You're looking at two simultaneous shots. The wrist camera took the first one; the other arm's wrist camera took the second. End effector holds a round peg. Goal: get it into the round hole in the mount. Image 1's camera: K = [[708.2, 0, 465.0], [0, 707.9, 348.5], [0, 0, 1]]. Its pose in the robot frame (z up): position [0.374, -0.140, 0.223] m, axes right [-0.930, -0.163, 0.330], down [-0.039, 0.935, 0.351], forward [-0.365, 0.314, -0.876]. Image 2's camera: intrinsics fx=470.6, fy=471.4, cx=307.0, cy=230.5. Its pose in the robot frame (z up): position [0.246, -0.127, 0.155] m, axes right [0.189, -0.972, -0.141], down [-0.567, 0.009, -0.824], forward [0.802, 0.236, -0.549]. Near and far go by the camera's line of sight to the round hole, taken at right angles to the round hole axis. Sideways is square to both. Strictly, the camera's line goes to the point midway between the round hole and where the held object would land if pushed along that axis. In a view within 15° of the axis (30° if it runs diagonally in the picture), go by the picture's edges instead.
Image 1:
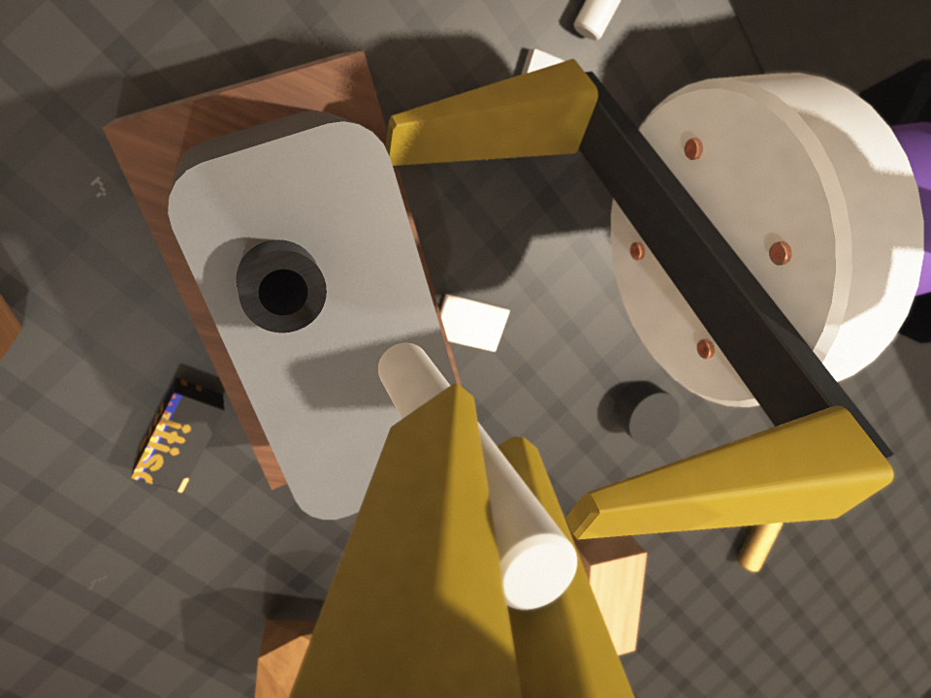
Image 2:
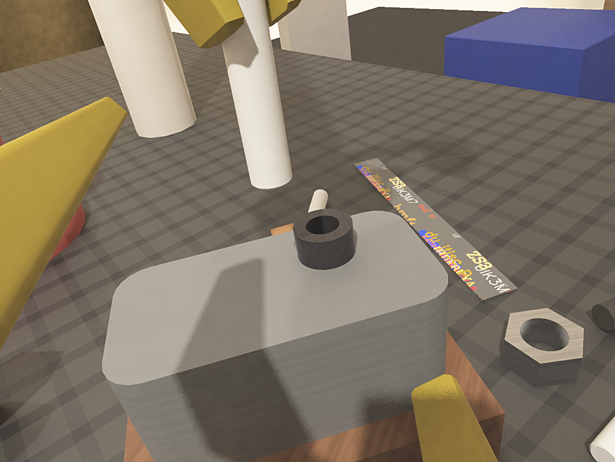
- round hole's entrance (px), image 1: (283, 292)
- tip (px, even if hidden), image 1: (402, 365)
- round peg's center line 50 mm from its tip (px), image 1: (499, 514)
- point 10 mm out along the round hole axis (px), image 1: (289, 307)
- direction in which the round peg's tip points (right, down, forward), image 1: [-0.31, -0.34, 0.89]
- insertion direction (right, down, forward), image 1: [-0.33, -0.35, 0.88]
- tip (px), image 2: (272, 181)
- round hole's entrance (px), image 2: (322, 224)
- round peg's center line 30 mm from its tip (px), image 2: (246, 43)
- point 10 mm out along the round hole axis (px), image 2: (318, 194)
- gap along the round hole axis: 24.8 mm
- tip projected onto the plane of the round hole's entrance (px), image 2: (289, 266)
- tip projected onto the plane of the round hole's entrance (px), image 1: (373, 322)
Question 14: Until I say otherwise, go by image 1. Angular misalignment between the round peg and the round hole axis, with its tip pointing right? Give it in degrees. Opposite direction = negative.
1
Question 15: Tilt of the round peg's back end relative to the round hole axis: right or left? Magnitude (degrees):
left, 1 degree
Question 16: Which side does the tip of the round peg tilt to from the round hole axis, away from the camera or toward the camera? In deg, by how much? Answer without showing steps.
away, 1 degree
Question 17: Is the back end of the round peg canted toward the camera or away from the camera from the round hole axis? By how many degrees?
toward, 1 degree
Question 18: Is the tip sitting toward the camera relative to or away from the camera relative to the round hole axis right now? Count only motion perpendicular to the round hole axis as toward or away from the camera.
away
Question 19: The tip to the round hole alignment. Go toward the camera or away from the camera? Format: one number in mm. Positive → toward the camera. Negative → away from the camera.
14.9
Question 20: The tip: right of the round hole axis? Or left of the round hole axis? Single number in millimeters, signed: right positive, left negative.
13.4
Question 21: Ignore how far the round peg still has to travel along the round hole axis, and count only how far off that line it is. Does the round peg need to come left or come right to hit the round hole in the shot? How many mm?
Left, 13.4 mm
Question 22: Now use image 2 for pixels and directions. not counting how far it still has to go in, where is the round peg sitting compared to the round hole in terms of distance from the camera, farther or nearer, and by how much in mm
nearer, 16.9 mm
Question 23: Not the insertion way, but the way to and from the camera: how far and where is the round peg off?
16.9 mm too close to the camera
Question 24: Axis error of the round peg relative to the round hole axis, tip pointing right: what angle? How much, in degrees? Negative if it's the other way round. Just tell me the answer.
-1
